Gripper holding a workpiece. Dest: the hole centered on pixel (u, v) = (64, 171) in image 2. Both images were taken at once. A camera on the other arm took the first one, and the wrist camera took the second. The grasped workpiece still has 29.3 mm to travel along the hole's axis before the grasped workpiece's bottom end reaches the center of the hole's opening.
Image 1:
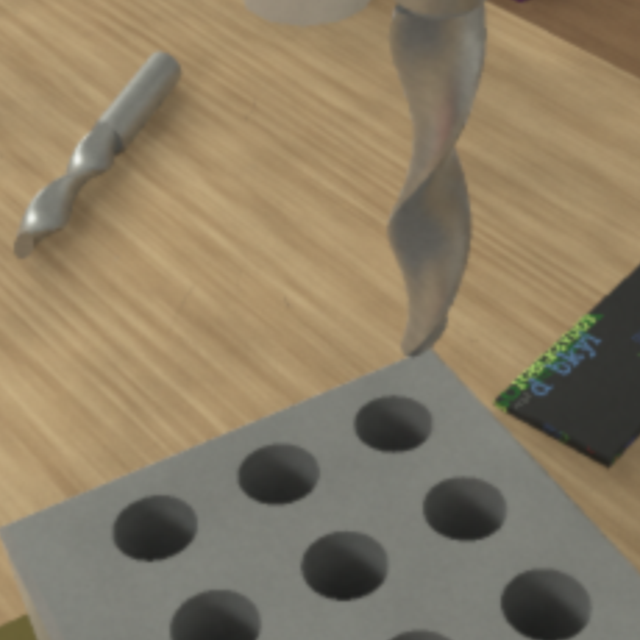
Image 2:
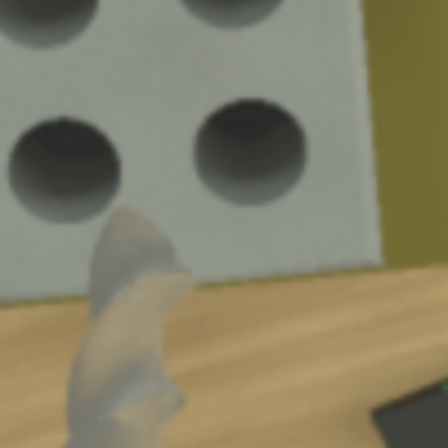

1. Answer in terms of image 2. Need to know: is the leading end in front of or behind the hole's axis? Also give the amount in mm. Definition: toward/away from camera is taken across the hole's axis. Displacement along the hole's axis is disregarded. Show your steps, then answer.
Image 2: leading end at (147, 249), hole at (64, 171)
Image 1: leading end at (424, 332), hole at (464, 508)
Let g be the gap along the axis, d the offset away from image 2's camera, and s the offset to the right in image 2
s ≈ 9.6 mm
In image 2 it looks 7.1 mm out along the axis: 0.36 g + 0.93 d - 0.04 s = 7.1
In image 1 it looks 24.5 mm out along the axis: 0.65 g + 0.33 d + 0.69 s = 24.5
Solving: g = 29.1 mm, d = -3.2 mm
Answer: In front, 3.2 mm
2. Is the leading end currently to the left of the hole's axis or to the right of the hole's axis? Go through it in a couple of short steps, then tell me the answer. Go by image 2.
Leading end at (147, 249), hole at (64, 171)
Gap along the axis ≈ 29.3 mm
Pushed straight in, it lands at (150, 150)
Its miss has a component of 84.5 px to the right
Scale that way ≈ 8.78 px/mm
Offset = 84.5 / 8.78 = 9.6 mm
Answer: Right
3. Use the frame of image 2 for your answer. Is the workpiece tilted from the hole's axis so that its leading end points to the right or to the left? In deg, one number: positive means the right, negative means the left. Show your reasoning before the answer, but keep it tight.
Leading end at (147, 249)
30 mm back along its center line: (130, 372)
If it were straight, that would be at (143, 372)
The difference has a component of 13.0 px to the left
At about 10.64 px/mm, that's 13.0 / 10.64 = 1.2 mm
Its rear end leans asin(1.2 / 30) = 2° that way, so its leading end points to the right
Answer: +2
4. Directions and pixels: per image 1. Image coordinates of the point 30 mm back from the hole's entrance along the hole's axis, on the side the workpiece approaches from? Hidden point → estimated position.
(473, 366)
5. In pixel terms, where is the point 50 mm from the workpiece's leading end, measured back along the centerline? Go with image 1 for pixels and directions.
(438, 6)
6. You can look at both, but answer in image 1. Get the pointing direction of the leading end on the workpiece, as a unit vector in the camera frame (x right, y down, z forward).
[0.00, 0.65, 0.76]
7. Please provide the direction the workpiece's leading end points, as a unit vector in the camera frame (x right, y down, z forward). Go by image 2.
[0.06, -0.42, 0.91]
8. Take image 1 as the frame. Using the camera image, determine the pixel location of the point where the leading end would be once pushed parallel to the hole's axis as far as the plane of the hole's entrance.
(421, 470)
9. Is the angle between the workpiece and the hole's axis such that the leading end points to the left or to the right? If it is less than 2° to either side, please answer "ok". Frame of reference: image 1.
ok
